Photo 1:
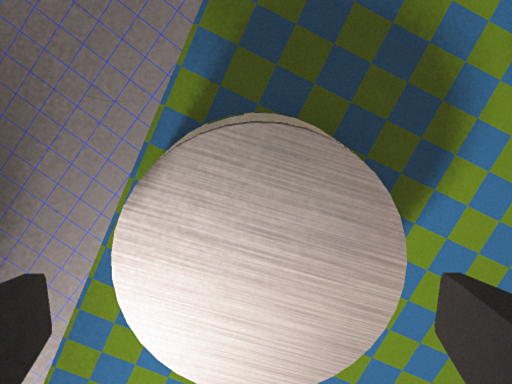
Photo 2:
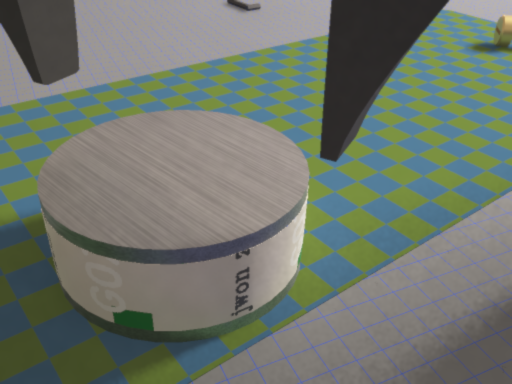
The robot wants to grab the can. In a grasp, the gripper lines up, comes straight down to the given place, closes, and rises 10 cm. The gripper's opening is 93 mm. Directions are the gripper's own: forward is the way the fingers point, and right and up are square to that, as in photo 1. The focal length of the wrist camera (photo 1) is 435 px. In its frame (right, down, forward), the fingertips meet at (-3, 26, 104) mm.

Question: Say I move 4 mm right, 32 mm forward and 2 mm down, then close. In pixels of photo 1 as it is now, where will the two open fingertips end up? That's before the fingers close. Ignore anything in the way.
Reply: (109, 257) and (407, 256)

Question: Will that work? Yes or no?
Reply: Yes
